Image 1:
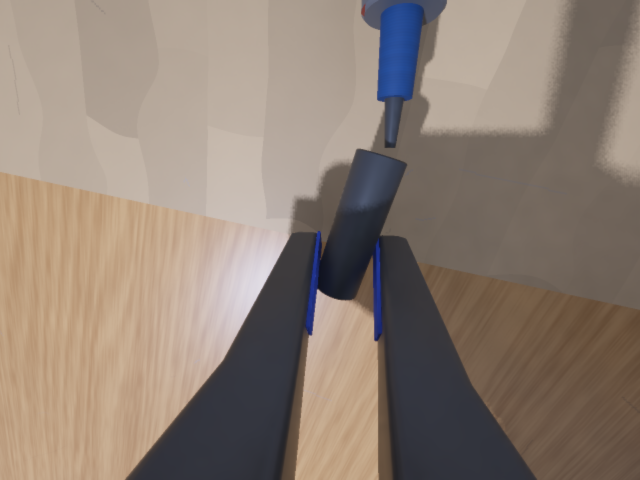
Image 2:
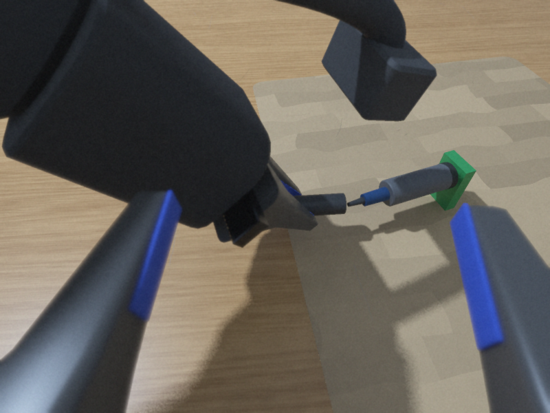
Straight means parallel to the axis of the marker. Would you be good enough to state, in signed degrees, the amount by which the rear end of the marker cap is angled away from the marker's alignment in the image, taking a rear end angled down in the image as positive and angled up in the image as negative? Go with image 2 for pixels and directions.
-13.0°

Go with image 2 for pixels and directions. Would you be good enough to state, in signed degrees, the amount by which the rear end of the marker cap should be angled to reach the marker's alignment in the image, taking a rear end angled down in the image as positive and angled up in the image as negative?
+13.0°

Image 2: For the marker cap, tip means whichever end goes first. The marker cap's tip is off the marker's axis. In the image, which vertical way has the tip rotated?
Down

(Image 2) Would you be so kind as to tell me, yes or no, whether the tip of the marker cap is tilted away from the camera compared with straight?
No

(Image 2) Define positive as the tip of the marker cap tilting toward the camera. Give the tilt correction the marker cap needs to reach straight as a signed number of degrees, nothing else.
-8.9

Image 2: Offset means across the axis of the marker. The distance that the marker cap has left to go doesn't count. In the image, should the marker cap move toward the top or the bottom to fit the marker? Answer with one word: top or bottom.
bottom

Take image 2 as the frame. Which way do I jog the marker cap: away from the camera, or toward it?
toward
